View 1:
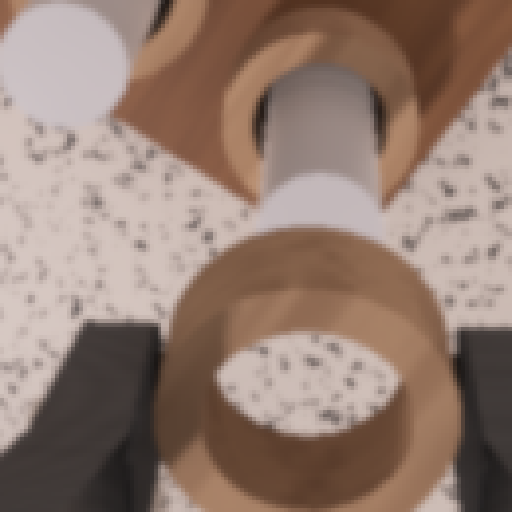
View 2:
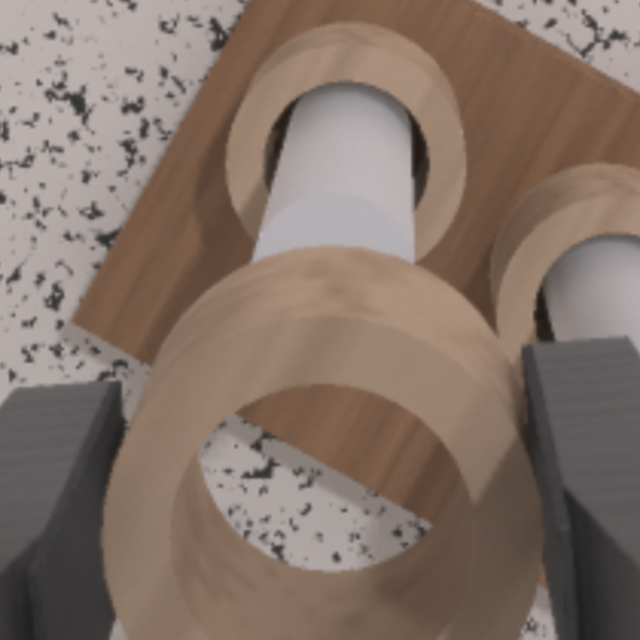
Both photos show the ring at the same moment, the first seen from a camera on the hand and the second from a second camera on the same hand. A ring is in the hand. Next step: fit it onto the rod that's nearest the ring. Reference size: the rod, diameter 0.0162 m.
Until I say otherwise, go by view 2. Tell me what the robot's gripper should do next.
It's lined up and straight, so push it straight on.
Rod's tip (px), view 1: (320, 233)
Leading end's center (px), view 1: (308, 352)
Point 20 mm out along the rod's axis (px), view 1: (320, 307)
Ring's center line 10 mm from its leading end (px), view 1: (307, 402)
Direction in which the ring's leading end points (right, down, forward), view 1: [0.00, -0.32, 0.95]
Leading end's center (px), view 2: (332, 437)
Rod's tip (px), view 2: (333, 274)
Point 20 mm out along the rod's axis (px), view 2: (322, 360)
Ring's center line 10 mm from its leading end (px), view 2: (325, 504)
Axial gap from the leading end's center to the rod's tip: 32.0 mm
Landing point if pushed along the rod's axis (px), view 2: (346, 283)
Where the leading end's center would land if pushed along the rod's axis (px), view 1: (310, 226)

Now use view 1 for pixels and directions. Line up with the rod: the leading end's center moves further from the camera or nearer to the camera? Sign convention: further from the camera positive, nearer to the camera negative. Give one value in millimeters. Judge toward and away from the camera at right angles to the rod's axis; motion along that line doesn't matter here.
1.0

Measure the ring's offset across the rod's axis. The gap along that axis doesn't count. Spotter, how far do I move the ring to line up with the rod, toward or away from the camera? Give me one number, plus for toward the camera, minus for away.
-1.0 mm
